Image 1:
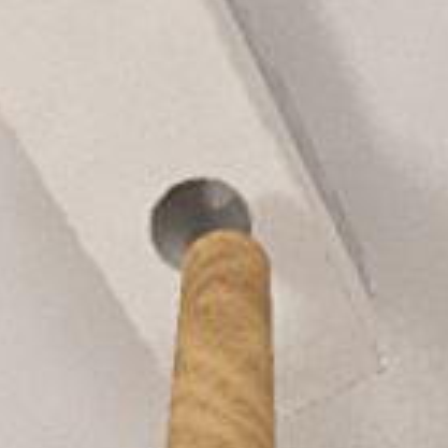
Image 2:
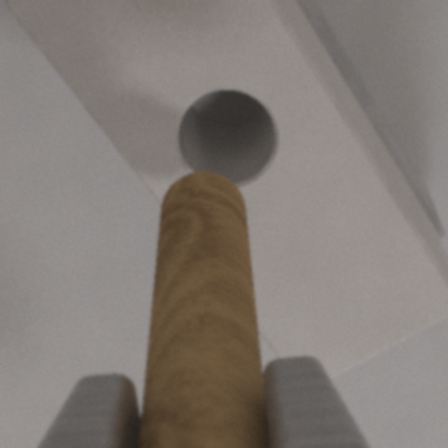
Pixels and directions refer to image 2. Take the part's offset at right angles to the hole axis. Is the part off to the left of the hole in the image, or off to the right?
It's off to the left.

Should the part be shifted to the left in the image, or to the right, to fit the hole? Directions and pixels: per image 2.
It should be shifted to the right.

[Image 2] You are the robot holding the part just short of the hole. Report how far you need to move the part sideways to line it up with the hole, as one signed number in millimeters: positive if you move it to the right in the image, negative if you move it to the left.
+3 mm

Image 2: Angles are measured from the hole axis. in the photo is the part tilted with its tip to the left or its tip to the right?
left

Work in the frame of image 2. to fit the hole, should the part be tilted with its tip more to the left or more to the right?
right

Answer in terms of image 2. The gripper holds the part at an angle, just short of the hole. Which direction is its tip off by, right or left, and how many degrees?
Left, 2 degrees

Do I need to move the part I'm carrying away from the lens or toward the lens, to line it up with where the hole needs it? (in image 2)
I need to move it toward the lens.

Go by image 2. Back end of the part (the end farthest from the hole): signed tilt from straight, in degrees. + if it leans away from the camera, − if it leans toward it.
-3°
